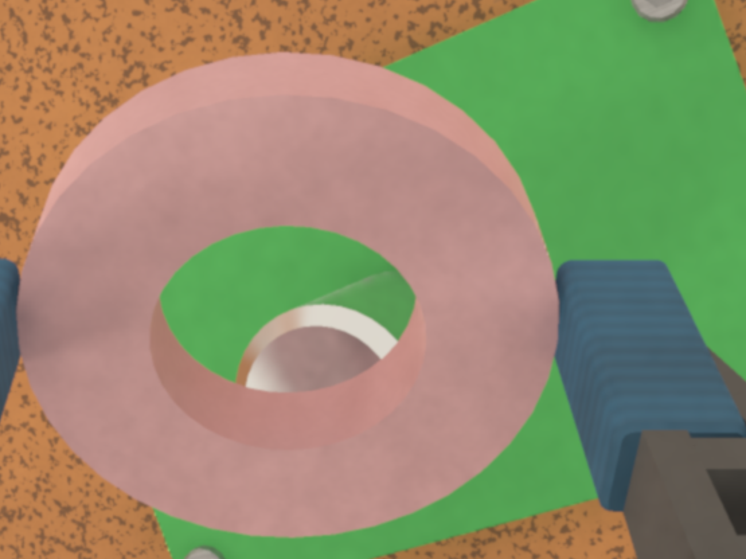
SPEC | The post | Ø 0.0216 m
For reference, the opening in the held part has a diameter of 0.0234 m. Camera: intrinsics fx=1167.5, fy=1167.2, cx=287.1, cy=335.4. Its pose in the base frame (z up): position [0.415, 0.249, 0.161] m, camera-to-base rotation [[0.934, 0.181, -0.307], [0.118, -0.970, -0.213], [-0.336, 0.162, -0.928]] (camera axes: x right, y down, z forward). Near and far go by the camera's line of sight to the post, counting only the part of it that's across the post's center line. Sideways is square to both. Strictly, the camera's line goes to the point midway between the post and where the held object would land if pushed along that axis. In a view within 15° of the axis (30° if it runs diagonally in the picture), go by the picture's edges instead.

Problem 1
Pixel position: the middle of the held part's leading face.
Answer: (287, 291)
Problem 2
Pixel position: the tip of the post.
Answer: (319, 405)
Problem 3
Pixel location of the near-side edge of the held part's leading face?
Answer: (507, 158)
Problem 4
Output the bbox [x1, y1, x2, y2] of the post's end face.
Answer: [245, 326, 398, 483]
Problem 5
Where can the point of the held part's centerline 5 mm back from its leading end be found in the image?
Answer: (287, 322)
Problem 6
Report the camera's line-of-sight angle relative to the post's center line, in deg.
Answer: 22°
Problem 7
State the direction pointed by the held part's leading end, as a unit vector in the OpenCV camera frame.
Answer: [0.00, -0.58, 0.81]
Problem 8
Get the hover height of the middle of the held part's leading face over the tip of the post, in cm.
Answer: 1.90 cm
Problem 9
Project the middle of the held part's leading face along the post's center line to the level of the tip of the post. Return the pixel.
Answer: (348, 268)
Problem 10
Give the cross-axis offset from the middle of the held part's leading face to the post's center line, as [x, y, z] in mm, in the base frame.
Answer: [-1.2, -15.4, 0.0]
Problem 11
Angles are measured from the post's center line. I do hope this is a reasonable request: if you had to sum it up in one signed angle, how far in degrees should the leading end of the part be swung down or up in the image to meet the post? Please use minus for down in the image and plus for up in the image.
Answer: -32°
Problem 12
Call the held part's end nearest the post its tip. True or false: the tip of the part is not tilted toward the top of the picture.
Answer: False
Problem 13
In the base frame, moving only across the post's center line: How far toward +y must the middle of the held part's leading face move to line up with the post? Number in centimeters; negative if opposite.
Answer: -1.54
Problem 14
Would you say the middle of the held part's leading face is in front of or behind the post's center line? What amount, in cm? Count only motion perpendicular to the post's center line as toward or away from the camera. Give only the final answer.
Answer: In front, 1.04 cm
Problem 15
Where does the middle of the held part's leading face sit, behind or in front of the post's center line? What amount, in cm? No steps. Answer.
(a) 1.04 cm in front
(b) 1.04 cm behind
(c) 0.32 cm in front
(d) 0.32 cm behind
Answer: a
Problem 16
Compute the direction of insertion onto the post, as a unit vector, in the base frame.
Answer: [0.00, 0.00, -1.00]
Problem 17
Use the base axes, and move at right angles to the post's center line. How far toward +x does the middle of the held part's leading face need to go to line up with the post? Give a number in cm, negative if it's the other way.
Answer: -0.12
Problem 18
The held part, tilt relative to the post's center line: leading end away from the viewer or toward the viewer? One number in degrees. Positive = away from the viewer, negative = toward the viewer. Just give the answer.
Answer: 3
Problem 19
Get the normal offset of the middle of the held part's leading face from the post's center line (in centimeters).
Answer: 1.54 cm
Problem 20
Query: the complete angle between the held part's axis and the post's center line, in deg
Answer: 32°
